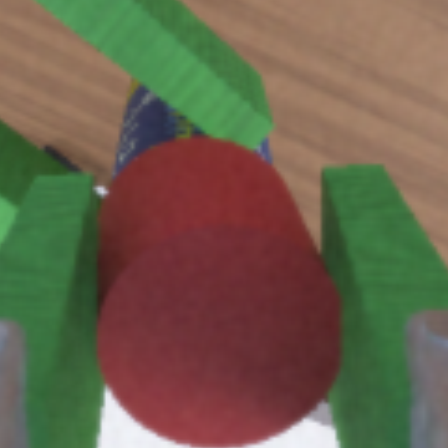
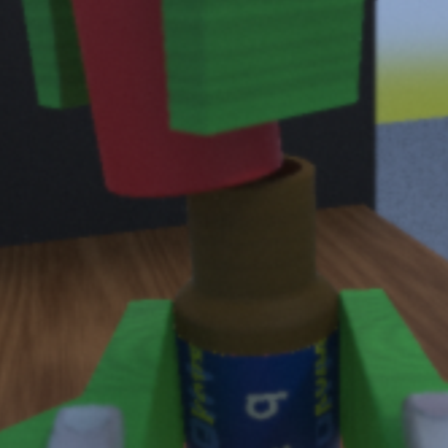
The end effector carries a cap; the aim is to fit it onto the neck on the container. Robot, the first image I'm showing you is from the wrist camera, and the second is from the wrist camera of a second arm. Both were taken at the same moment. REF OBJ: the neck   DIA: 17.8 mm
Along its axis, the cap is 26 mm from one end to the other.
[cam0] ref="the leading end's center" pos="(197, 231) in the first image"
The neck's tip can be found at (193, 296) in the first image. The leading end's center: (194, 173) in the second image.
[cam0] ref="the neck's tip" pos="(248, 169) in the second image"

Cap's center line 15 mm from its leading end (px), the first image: (209, 287)
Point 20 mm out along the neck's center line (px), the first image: (193, 388)
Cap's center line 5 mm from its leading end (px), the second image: (188, 135)
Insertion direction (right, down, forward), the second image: [0.07, 0.92, 0.37]
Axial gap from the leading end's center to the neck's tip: 1.1 mm
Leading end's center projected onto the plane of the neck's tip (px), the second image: (194, 182)
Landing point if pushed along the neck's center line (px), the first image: (197, 227)
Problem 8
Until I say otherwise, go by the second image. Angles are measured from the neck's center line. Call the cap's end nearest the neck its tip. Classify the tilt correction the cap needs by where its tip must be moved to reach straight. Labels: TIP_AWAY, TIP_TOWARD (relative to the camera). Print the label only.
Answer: TIP_AWAY
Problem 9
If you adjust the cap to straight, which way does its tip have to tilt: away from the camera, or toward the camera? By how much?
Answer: Away from the camera, 3 degrees
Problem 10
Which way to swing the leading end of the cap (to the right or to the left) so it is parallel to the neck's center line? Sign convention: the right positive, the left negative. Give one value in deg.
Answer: -4
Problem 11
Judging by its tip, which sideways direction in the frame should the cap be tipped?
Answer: Left
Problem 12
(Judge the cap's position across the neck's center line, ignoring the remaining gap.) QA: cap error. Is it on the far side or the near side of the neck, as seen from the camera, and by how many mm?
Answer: Near side, 5.1 mm
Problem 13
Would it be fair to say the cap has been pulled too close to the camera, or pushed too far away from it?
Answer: pulled
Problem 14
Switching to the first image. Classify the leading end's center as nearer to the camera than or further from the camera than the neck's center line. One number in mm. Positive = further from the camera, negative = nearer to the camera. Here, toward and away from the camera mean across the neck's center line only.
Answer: -8.9
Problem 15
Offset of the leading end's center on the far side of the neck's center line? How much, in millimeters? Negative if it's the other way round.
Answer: -8.9
